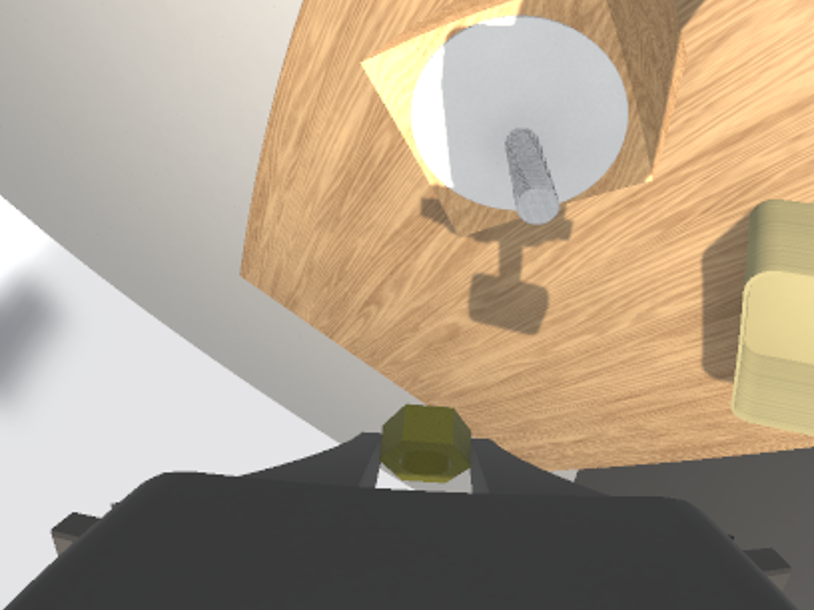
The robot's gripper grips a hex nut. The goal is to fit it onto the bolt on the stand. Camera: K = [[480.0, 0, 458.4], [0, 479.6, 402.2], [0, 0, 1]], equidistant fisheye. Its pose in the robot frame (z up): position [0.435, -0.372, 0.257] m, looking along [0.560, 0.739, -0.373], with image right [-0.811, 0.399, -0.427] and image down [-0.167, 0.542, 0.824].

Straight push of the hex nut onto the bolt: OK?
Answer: No. Move the hex nut 25.5 mm to the right and 26.4 mm toward the viewer. Then push it straight on.
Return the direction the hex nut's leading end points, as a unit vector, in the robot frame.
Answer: [0.46, 0.01, -0.89]
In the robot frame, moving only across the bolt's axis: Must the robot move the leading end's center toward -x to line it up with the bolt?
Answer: Yes
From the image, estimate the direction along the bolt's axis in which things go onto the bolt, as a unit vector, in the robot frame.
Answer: [0.46, 0.00, -0.89]
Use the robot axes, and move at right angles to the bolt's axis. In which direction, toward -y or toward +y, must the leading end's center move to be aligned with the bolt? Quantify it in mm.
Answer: 16.3 mm -y
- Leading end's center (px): (427, 427)
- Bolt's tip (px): (538, 207)
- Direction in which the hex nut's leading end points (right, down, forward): [0.01, -0.80, 0.60]
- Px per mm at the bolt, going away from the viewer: 3.8
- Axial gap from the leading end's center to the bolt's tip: 39.4 mm
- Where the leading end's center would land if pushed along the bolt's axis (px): (435, 299)
